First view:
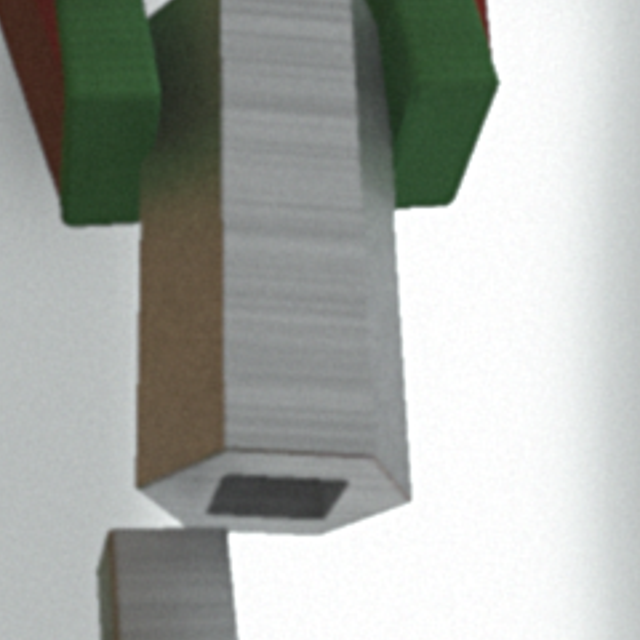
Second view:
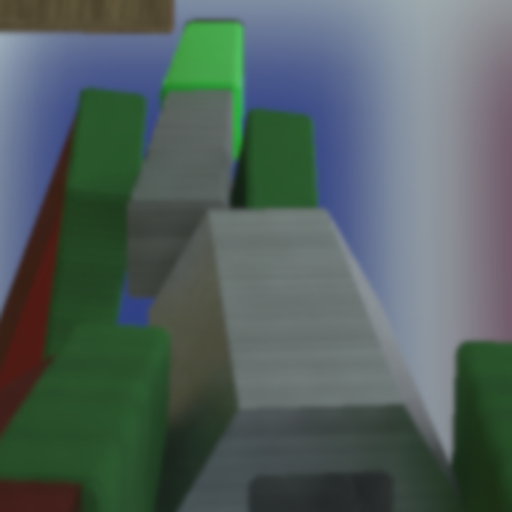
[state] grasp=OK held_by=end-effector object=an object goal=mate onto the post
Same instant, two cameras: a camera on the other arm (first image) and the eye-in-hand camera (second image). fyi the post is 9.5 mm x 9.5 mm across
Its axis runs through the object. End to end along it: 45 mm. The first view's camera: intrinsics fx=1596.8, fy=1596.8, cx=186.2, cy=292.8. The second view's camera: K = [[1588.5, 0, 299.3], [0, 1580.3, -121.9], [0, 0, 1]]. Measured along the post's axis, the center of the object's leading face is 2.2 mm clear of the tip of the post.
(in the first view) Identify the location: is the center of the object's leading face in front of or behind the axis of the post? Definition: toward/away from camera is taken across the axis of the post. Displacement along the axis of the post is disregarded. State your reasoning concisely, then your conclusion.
The first view: leading end at (275, 497), post at (161, 550)
The second view: leading end at (265, 306), post at (176, 249)
Let g be the gap along the axis, d the offset away from the first view's camera, and s the offset to the right in the first view
s ≈ 9.4 mm
In the first view it looks 3.3 mm out along the axis: 0.93 g - 0.37 d + 0.01 s = 3.3
In the second view it looks 3.8 mm out along the axis: 0.24 g - 0.97 d + 0.01 s = 3.8
Solving: g = 2.1 mm, d = -3.3 mm
Answer: In front
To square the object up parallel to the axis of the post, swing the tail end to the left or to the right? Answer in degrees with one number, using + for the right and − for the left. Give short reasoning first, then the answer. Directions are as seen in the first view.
Leading end at (275, 497)
30 mm back along its center line: (268, 168)
If it were straight, that would be at (238, 183)
The difference has a component of 29.9 px to the right
At about 11.46 px/mm, that's 29.9 / 11.46 = 2.6 mm
Its tail end leans asin(2.6 / 30) = 5° that way, so its leading end points to the left
Answer: -5
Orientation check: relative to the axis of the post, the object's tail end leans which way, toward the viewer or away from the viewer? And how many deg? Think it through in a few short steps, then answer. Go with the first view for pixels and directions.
Leading end at (275, 497)
30 mm back along its center line: (268, 168)
If it were straight, that would be at (238, 183)
The difference has a component of 13.2 px toward the viewer
At about 6.53 px/mm, that's 13.2 / 6.53 = 2.0 mm
Its tail end leans asin(2.0 / 30) = 4° that way, so its leading end points away from the viewer
Answer: Toward, 4°
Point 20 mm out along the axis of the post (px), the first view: (144, 331)
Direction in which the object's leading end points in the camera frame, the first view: [0.00, 0.89, -0.45]
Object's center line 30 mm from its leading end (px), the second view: (297, 446)
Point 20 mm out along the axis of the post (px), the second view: (165, 307)
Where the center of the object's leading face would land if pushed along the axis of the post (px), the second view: (265, 299)
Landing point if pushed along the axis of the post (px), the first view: (278, 523)
